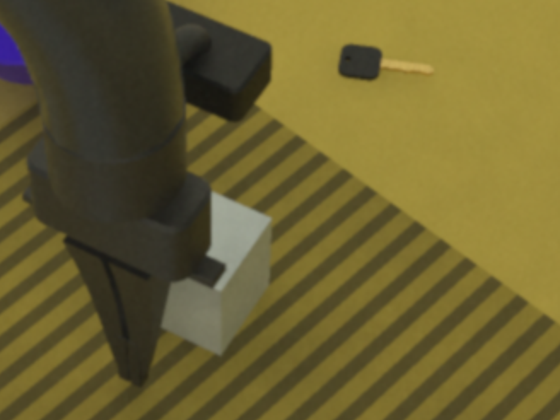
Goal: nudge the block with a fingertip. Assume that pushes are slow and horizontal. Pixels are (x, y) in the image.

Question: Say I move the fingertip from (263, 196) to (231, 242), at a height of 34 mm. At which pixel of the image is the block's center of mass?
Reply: (212, 272)

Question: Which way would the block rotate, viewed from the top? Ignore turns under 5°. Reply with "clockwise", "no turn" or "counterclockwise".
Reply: no turn
